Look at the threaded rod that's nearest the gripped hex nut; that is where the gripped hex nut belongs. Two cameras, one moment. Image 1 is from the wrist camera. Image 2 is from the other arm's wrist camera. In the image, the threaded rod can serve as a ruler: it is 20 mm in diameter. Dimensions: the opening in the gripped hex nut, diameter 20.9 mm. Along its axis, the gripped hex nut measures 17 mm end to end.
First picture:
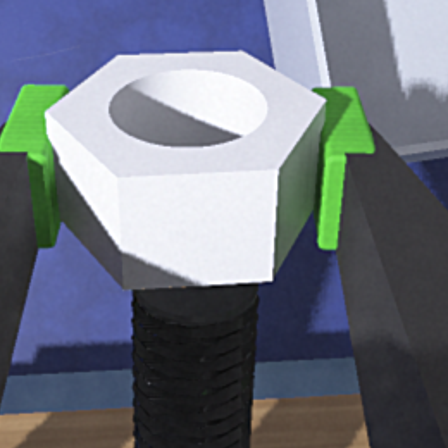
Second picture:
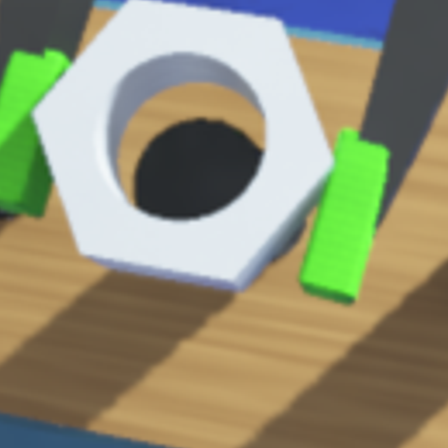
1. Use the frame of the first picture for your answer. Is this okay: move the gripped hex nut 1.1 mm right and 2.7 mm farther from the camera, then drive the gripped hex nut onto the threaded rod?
No. Tilt the gripped hex nut's tail end 5° farther from the camera, pivoting on its leading end. Then make that move, and guide it straight on.
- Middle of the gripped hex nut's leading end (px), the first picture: [189, 210]
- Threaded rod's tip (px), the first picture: [195, 278]
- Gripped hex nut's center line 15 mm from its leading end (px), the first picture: [188, 118]
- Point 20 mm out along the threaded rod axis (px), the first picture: [198, 161]
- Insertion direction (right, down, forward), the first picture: [-0.03, 0.91, 0.40]
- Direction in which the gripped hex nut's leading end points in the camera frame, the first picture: [-0.01, 0.87, 0.48]
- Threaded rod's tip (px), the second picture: [198, 185]
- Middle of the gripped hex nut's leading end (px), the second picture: [196, 160]
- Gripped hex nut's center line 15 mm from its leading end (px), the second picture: [182, 139]
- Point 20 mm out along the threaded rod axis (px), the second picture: [174, 173]
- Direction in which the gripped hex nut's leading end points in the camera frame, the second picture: [0.15, 0.05, 0.99]
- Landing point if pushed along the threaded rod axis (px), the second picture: [211, 168]
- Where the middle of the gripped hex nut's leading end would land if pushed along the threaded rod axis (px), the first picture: [187, 289]
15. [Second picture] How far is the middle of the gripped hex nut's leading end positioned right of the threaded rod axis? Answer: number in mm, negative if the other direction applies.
1.8
